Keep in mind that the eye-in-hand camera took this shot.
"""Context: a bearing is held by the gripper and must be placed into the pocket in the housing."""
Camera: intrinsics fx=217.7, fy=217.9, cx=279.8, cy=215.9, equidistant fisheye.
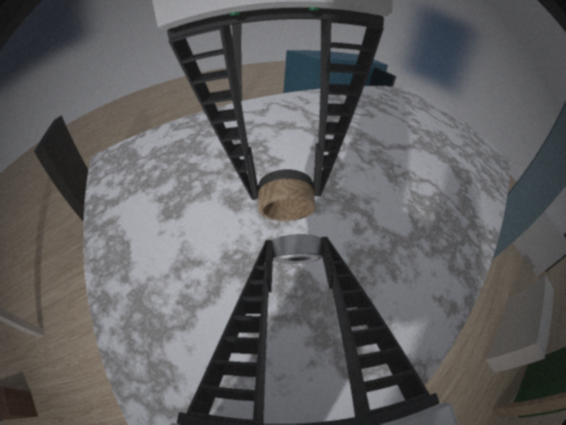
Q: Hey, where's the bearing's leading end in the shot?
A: (296, 241)
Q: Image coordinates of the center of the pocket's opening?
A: (286, 210)
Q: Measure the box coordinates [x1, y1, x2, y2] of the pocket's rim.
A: [262, 199, 310, 219]
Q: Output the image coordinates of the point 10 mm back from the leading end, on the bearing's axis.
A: (297, 254)
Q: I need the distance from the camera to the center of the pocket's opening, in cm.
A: 16.8 cm
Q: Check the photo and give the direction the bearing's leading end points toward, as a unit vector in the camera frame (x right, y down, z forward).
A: [-0.02, -0.92, 0.39]
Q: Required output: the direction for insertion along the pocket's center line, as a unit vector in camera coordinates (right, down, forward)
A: [-0.03, -0.92, 0.39]
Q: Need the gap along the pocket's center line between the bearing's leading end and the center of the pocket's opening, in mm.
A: 24 mm
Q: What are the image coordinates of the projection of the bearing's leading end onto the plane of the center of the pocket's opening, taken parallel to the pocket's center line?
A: (295, 212)
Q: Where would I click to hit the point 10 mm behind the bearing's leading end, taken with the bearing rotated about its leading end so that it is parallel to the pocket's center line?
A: (297, 254)
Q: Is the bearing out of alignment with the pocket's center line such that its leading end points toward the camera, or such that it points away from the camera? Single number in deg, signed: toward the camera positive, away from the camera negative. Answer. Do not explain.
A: 0
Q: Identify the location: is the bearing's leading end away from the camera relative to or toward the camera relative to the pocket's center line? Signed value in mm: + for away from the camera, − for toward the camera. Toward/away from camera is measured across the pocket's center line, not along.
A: 4
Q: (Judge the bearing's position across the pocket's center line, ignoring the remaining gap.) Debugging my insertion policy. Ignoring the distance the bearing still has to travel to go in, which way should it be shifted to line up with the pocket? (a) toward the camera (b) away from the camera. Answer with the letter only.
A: a
